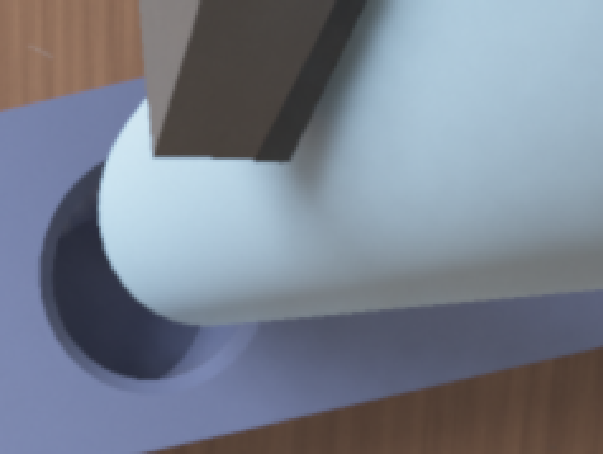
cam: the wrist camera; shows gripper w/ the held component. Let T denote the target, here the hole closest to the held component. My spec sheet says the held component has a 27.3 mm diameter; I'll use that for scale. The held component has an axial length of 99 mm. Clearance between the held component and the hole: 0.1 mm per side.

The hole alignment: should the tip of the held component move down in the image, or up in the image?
Down
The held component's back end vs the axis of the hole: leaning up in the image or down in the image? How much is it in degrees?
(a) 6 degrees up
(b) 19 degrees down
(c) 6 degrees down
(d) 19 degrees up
c
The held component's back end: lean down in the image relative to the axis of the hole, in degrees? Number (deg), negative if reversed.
6
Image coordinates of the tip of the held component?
(215, 203)
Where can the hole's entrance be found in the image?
(156, 272)
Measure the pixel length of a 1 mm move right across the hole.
7.5
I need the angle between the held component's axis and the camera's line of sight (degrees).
18 degrees
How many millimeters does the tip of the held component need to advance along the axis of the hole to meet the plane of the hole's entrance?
13.4 mm
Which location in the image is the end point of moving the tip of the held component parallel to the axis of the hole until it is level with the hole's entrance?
(184, 231)
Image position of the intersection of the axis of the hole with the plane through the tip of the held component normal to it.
(183, 250)
